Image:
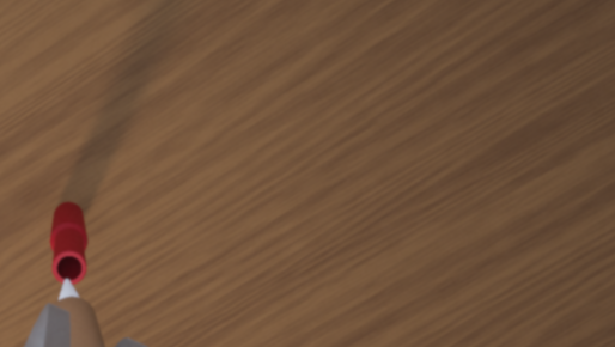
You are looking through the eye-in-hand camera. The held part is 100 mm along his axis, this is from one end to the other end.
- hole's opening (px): x=69, y=268
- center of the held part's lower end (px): x=66, y=281
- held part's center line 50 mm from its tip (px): x=72, y=324
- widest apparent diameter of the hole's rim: 25 px
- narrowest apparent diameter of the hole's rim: 25 px
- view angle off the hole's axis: 12 degrees
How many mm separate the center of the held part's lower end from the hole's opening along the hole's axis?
Hard to tell when looking along the axis: roughly 13 to 35 mm. A look from the side would settle it.
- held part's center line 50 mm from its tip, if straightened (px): x=67, y=339
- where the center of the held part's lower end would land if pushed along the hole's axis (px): x=66, y=259
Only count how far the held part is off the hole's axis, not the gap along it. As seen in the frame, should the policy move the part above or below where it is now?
Below
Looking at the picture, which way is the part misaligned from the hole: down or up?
Up
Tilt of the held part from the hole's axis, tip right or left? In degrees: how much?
left, 1 degree
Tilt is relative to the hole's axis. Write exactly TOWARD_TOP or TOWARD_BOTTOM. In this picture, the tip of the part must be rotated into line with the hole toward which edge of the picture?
TOWARD_TOP
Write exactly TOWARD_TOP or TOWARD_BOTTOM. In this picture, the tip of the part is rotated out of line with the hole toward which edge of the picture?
TOWARD_BOTTOM
